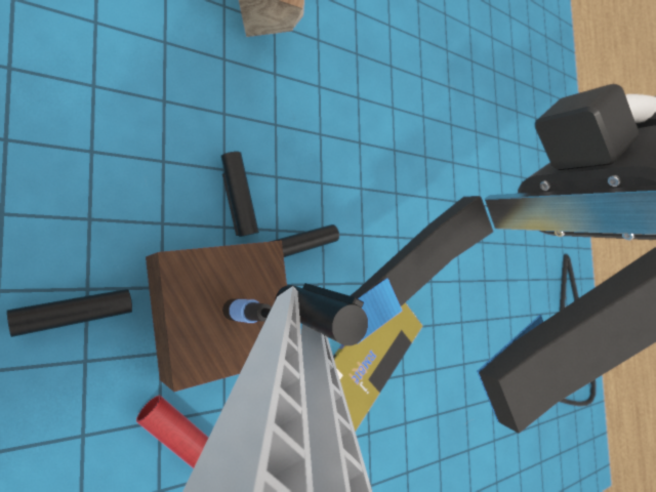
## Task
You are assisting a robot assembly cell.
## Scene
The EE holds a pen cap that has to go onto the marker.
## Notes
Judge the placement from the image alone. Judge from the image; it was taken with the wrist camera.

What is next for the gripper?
Tilt the pen cap's back end 8° up in the image and 6° away from the camera, pivoting on its leading end. Move the pen cap 6.6 mm down in the image and 0.8 mm toward the camera. Then slide it straight on.
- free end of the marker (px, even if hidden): x=274, y=313
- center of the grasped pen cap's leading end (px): x=289, y=299
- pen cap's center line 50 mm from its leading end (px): x=343, y=322
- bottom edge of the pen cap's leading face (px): x=287, y=315
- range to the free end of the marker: 19.6 cm
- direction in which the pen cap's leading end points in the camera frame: [-0.44, -0.04, 0.90]
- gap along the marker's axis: 11.6 mm
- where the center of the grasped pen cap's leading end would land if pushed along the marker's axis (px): x=277, y=299
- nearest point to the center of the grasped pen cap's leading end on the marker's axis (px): x=286, y=314
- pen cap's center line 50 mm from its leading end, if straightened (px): x=358, y=302
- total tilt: 10°
